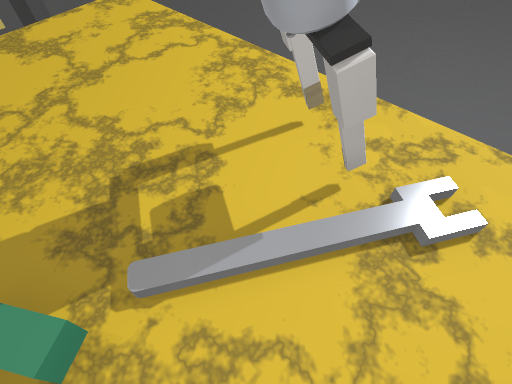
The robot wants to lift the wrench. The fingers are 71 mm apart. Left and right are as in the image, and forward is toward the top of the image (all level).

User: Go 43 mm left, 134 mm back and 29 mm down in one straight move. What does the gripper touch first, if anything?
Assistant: The wrench
